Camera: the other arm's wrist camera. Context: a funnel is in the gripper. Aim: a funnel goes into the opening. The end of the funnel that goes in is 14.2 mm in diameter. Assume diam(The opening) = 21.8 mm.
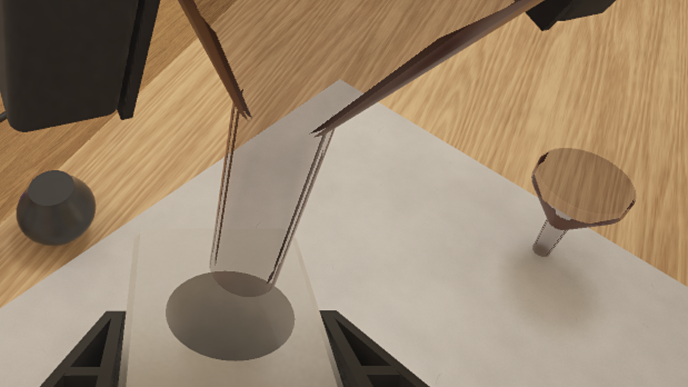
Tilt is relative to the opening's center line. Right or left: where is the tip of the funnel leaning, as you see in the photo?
left
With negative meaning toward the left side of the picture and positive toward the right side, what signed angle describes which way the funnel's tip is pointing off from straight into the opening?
-8°
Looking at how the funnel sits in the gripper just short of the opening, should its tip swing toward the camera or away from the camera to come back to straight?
Its tip should swing 13° toward the camera.
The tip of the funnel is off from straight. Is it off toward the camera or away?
away
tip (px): (243, 267)
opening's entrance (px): (229, 311)
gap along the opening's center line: 9 mm
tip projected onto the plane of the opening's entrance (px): (241, 312)
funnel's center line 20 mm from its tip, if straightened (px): (248, 158)
